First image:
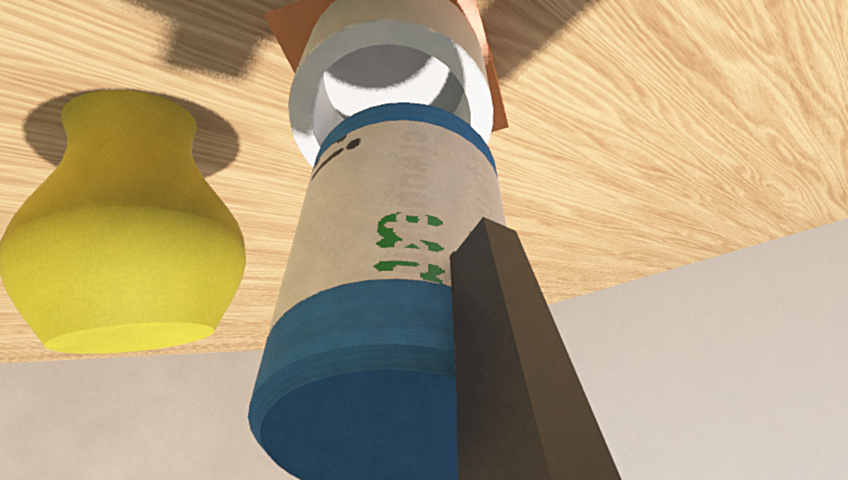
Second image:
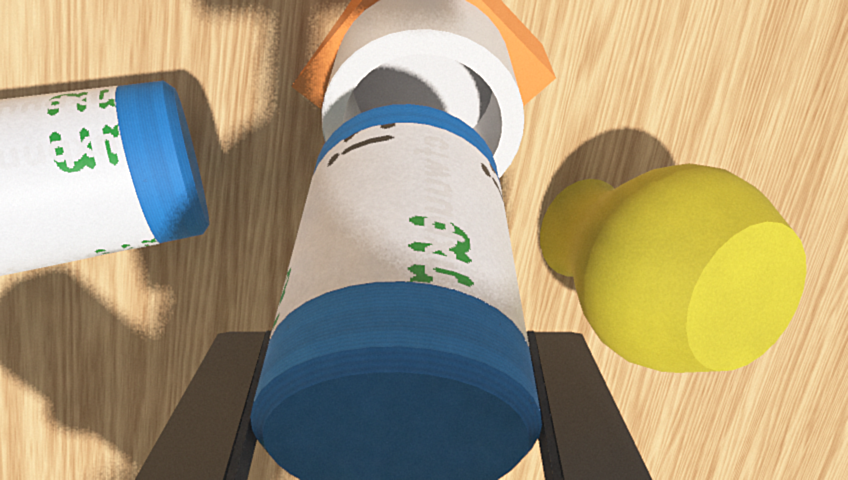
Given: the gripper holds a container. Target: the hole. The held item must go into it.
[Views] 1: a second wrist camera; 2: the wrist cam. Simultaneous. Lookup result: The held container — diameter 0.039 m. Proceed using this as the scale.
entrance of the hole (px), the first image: (390, 123)
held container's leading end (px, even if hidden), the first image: (405, 179)
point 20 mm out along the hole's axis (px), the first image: (386, 168)
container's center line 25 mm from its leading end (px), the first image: (402, 261)
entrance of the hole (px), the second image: (422, 131)
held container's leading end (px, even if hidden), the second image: (407, 181)
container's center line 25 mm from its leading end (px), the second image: (403, 262)
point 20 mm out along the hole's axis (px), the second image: (422, 176)
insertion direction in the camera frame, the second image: [0.00, -0.67, 0.74]
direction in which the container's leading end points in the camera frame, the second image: [0.00, -0.67, 0.74]
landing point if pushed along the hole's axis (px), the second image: (409, 119)
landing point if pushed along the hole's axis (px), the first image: (408, 118)
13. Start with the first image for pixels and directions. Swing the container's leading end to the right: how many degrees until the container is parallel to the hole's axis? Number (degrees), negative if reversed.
0
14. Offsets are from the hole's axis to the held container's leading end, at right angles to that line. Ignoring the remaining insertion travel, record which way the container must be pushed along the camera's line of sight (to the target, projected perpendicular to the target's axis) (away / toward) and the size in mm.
Away, 1.8 mm
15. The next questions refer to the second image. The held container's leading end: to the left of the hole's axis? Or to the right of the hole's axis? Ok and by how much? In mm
3.5 mm left
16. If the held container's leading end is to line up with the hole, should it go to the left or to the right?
right
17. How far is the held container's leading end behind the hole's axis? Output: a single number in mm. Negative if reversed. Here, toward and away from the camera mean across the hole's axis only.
-3.2
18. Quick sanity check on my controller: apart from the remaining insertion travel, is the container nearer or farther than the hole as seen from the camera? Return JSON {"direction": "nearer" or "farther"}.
{"direction": "nearer"}
